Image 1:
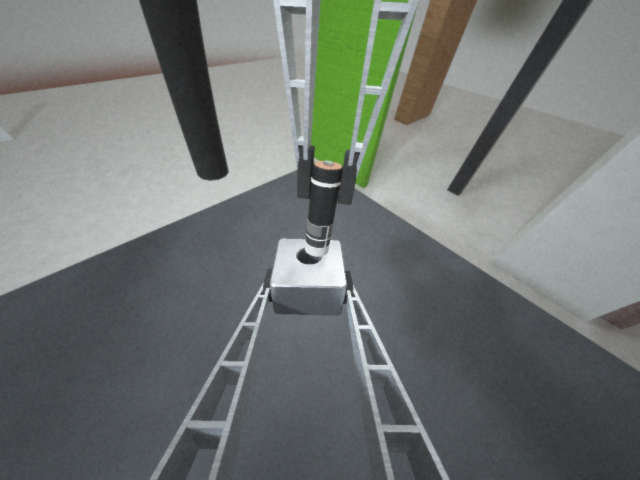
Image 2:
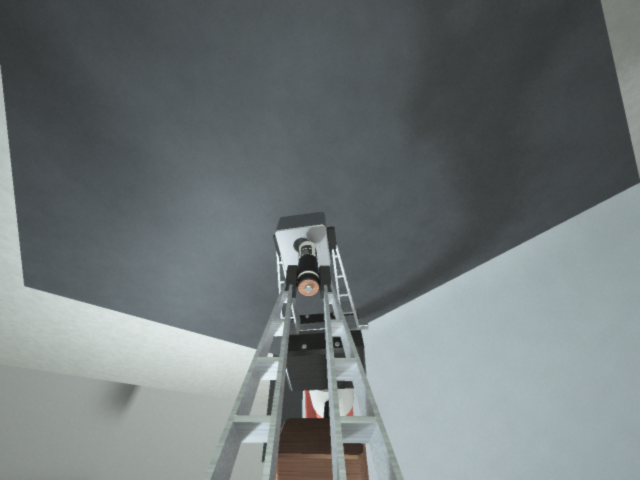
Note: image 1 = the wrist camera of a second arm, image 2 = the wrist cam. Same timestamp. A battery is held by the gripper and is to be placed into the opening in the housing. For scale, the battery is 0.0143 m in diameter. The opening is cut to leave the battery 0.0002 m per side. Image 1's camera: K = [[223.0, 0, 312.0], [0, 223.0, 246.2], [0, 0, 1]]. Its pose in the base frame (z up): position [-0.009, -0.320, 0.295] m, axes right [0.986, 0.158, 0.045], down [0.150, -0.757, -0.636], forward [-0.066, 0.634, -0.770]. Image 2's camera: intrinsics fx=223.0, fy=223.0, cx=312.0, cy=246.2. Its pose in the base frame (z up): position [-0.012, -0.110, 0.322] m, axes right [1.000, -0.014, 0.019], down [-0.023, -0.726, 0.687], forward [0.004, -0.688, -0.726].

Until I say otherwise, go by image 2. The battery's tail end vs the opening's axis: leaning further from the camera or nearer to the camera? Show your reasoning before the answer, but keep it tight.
Tip at [307, 248]
50 mm back along its center line: [308, 288]
If it were straight, that would be at [304, 292]
The difference has a component of 4.3 px nearer to the camera
At about 1.19 px/mm, that's 4.3 / 1.19 = 3.6 mm
Its tail end leans asin(3.6 / 50) = 4° that way, so its tip points further from the camera
=> Nearer

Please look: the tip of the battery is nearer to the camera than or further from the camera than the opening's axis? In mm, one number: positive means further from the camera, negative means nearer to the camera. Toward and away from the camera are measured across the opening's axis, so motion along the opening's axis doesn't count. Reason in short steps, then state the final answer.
Image 2: tip at [307, 248], opening at [302, 245]
Image 1: tip at [316, 249], opening at [309, 255]
Let g be the gap along the axis, d the offset away from image 2's camera, and s the offset to the right in image 2
s ≈ 4.3 mm
In image 2 it looks 1.8 mm out along the axis: 0.54 g + 0.84 d - 0.02 s = 1.8
In image 1 it looks 3.7 mm out along the axis: 0.75 g - 0.64 d - 0.17 s = 3.7
Solving: g = 5.1 mm, d = -1.0 mm
=> -1.0

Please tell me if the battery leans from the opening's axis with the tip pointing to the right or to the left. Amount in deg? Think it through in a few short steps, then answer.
Tip at [307, 248]
50 mm back along its center line: [308, 288]
If it were straight, that would be at [304, 292]
The difference has a component of 3.9 px to the right
At about 1.61 px/mm, that's 3.9 / 1.61 = 2.4 mm
Its tail end leans asin(2.4 / 50) = 3° that way, so its tip points to the left
=> Left, 3°

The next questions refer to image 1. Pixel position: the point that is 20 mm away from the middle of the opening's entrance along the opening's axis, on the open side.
[310, 228]

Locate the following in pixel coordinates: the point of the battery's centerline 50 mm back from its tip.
[328, 164]

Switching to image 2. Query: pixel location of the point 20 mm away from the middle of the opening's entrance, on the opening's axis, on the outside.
[301, 259]

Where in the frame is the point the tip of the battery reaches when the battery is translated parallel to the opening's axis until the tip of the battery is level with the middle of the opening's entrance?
[307, 245]

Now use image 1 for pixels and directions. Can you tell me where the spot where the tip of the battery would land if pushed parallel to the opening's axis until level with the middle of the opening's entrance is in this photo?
[316, 255]
